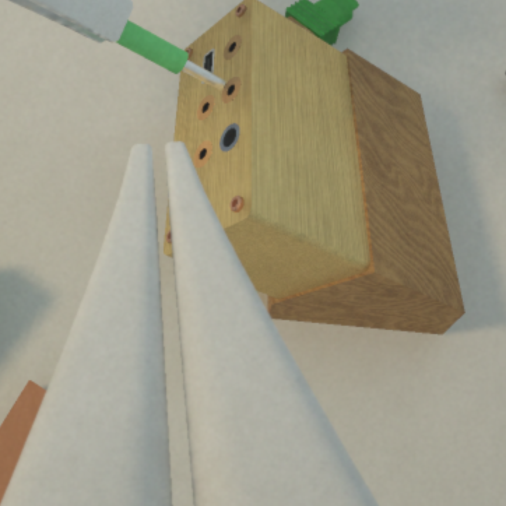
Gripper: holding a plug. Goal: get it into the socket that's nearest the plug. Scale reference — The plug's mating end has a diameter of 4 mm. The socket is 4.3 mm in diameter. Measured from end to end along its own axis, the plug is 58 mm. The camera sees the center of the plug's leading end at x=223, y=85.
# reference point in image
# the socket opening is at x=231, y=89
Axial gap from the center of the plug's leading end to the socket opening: 3.6 mm
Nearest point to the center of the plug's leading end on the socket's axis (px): x=223, y=85
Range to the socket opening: 21.5 cm
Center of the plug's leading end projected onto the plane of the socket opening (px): x=231, y=90
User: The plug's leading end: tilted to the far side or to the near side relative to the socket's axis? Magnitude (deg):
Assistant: Near side, 0.2 degrees
